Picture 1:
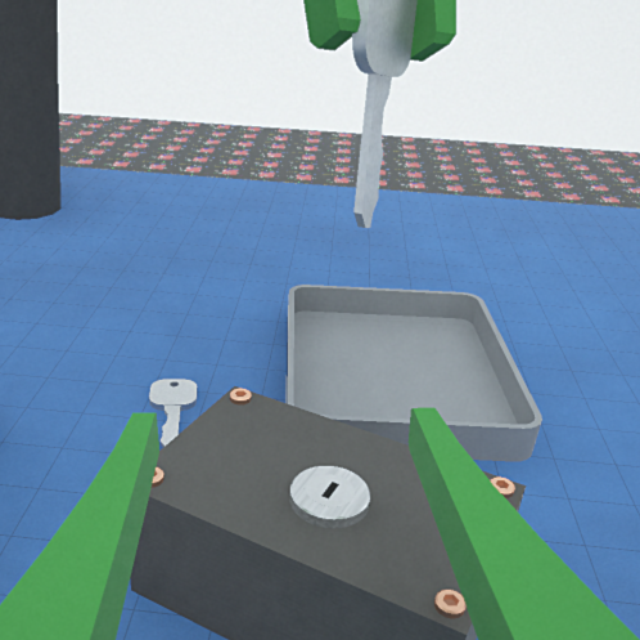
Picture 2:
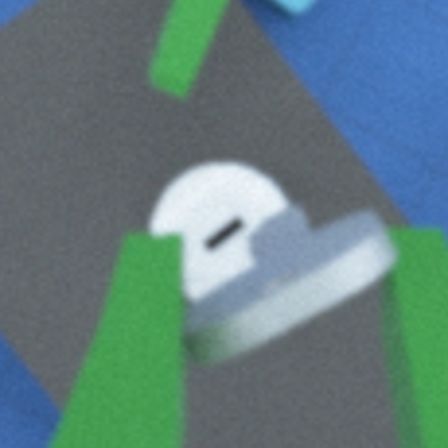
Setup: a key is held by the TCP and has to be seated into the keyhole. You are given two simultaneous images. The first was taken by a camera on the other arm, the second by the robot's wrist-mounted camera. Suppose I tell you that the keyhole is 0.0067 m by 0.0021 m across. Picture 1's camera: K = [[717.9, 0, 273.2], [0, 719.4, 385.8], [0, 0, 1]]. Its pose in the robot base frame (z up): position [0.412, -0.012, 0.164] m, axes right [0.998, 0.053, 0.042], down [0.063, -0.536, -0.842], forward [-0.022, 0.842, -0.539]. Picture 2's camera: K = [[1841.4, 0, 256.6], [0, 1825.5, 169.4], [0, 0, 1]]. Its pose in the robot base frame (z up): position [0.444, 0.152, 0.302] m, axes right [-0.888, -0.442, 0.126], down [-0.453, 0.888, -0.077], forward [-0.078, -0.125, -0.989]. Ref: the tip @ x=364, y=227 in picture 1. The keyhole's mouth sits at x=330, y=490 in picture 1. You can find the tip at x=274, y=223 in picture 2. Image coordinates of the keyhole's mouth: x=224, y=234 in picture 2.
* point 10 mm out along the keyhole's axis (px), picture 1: x=333, y=459
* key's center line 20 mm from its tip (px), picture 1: x=375, y=124
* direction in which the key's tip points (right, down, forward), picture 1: [-0.07, 0.94, 0.35]
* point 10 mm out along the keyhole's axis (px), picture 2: x=232, y=231
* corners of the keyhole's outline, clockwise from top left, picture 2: x=201, y=242, x=238, y=214, x=247, y=226, x=210, y=254
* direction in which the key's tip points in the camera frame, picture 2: [-0.02, -0.11, 0.99]
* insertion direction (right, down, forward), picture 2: [-0.13, 0.08, 0.99]
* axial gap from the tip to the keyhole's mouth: 68.9 mm
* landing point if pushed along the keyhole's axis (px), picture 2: x=208, y=246
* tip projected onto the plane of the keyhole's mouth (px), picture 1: x=334, y=484
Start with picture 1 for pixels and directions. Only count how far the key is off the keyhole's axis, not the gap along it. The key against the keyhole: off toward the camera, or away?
away
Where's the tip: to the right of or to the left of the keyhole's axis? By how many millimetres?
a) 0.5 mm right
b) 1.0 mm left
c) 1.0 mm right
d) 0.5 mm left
c
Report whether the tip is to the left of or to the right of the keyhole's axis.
right
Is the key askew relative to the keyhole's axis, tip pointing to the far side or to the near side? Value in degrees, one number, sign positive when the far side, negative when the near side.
-12
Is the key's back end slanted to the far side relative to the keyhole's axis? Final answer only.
yes
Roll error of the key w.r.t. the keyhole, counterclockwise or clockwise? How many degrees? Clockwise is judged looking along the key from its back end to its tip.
8 degrees clockwise
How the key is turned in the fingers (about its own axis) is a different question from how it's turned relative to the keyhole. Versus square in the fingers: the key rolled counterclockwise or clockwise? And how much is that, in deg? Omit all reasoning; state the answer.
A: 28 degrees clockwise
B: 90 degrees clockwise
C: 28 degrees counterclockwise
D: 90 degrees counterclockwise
C
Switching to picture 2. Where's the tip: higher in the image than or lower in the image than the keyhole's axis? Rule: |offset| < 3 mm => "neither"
neither
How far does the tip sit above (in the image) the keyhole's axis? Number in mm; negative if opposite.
-1.8
